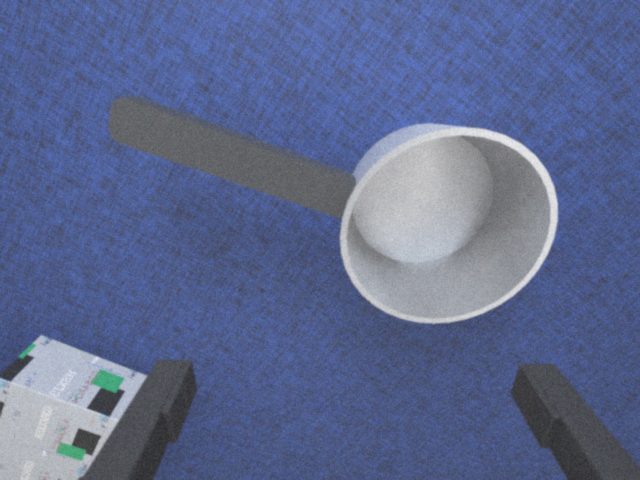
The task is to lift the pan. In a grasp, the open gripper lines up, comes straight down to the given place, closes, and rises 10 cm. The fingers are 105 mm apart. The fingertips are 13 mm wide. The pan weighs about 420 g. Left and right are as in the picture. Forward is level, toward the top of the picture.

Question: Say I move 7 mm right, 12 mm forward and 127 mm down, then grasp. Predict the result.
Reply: It's held firmly, and lifts cleanly.

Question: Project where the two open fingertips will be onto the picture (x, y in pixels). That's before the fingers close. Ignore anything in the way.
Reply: [267, 206] and [436, 207]

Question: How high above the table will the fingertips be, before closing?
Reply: 22 mm

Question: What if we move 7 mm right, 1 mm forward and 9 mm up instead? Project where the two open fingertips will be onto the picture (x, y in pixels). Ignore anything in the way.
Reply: [209, 393] and [552, 397]

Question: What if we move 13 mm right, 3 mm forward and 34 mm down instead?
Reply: [252, 306] and [510, 309]

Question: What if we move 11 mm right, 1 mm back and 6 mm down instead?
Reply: [233, 363] and [537, 367]

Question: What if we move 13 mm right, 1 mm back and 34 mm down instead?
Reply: [252, 315] and [508, 318]
